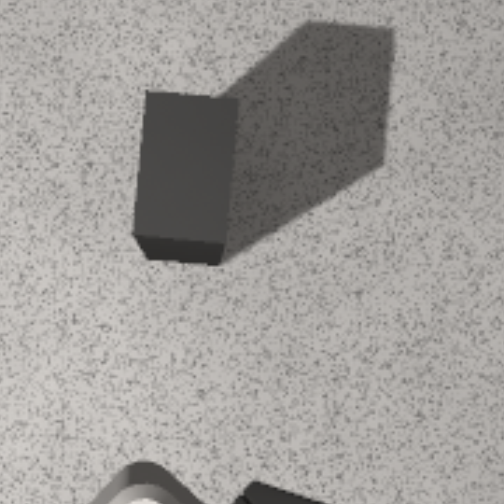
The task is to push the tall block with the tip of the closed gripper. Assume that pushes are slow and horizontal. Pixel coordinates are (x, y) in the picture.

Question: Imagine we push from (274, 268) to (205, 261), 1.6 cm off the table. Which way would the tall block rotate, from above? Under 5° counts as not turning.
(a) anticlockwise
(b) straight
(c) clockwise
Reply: c
